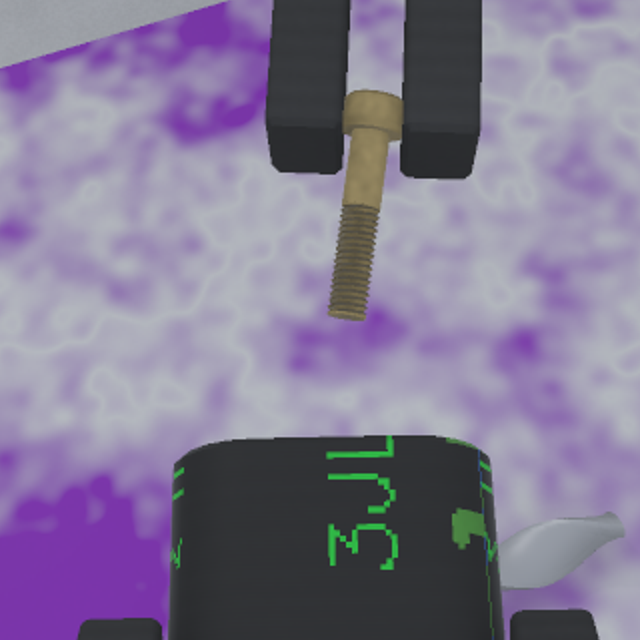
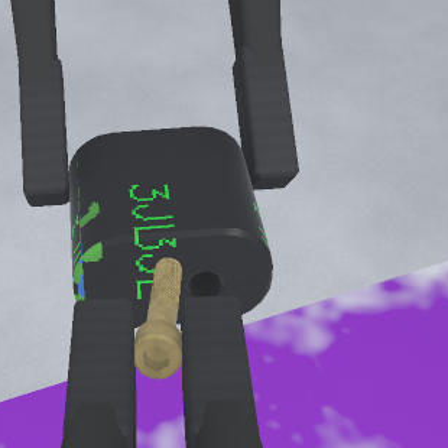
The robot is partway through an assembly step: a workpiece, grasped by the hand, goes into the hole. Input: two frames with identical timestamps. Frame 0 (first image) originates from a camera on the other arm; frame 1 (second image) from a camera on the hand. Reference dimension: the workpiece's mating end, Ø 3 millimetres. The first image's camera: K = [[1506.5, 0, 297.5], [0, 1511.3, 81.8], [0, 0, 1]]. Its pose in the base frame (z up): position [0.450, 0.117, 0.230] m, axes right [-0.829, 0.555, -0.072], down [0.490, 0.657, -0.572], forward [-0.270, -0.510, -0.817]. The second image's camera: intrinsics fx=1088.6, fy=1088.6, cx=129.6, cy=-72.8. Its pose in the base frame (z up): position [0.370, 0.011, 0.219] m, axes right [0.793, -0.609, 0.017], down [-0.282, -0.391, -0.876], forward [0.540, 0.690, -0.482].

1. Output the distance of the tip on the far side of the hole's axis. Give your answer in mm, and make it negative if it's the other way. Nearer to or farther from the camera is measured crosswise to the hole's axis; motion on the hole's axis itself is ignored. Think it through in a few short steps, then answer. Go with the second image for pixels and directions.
The second image: tip at [168, 269], hole at [205, 287]
The first image: tip at [346, 317], hole at [282, 469]
Let g be the gap along the axis, d the offset away from the second image's camera, and s the offset to the right in the second image
s ≈ -3.8 mm
In the second image it looks -2.5 mm out along the axis: 0.69 g + 0.72 d + 0.01 s = -2.5
In the first image it looks 10.6 mm out along the axis: 0.96 g - 0.29 d + 0.03 s = 10.6
Solving: g = 7.9 mm, d = -10.9 mm
So: -10.9
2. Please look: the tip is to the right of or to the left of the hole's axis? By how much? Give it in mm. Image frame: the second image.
3.8 mm left
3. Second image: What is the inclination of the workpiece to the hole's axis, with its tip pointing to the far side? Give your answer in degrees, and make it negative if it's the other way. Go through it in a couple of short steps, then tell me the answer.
If it were straight, the workpiece would be seen about 43° from end-on
It's seen about 28° from end-on
Its tail end leans 43 - 28 = 15° to the near side, so its tip points to the far side
So: 15
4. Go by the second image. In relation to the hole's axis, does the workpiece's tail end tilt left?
yes
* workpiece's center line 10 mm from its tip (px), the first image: [364, 183]
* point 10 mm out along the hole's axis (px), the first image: [281, 344]
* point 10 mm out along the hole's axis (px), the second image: [217, 352]
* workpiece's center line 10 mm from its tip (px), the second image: [161, 319]
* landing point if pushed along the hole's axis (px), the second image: [161, 220]
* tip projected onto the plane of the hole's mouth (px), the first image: [349, 423]
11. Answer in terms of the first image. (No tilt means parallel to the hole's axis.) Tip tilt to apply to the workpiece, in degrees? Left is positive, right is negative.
-9°
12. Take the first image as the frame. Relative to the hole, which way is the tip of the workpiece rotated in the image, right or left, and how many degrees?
Left, 9 degrees
